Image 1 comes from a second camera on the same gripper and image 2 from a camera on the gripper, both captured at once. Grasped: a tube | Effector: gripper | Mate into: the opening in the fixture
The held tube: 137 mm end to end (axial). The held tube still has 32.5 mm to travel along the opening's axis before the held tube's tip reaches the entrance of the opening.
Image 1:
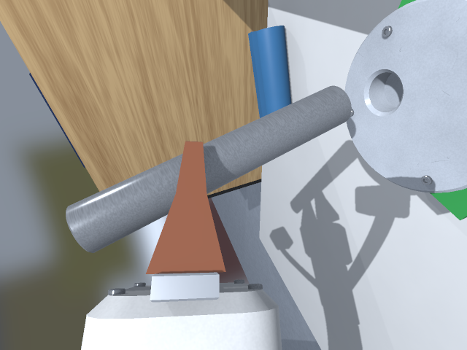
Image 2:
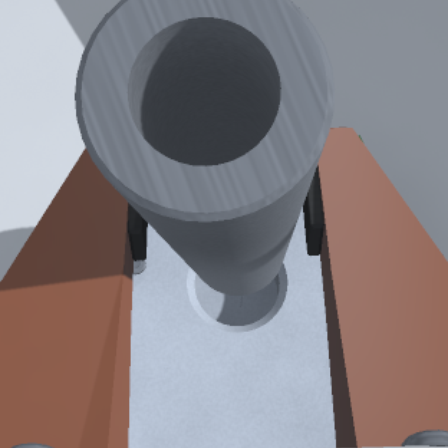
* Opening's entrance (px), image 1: [381, 93]
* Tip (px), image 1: [335, 105]
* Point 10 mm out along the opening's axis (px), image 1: [368, 96]
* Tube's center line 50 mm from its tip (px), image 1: [259, 142]
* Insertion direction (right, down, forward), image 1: [0.93, -0.28, 0.24]
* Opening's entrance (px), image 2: [237, 282]
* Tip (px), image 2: [237, 248]
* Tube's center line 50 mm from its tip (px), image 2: [231, 221]
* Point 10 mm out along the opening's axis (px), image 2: [237, 272]
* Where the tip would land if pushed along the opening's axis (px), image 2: [237, 282]
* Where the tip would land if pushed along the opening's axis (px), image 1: [382, 93]
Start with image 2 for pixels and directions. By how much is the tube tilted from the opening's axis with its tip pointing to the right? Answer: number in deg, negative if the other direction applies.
1
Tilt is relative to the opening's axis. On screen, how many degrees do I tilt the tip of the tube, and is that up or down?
10°, down
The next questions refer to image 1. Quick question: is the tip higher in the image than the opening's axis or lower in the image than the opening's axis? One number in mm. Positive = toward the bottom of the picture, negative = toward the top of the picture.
0.1
